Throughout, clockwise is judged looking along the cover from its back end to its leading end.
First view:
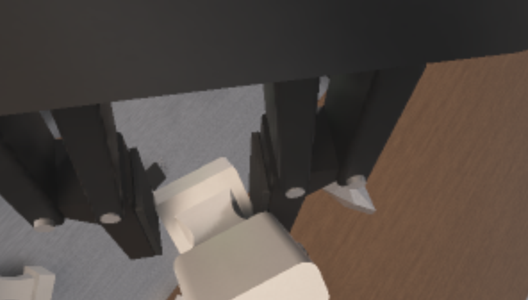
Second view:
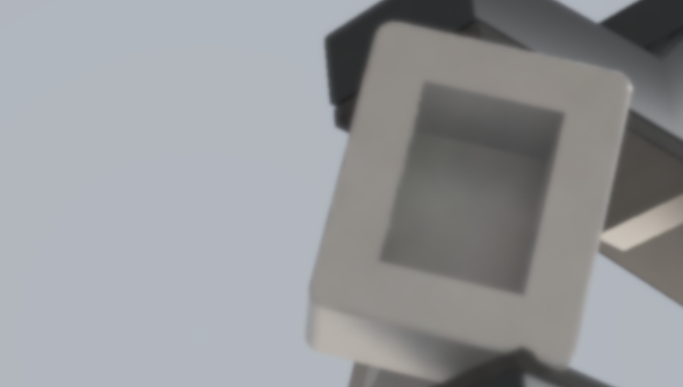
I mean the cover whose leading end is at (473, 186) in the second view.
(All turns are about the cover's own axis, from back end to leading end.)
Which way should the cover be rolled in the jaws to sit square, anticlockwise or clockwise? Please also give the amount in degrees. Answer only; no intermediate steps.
18 degrees clockwise
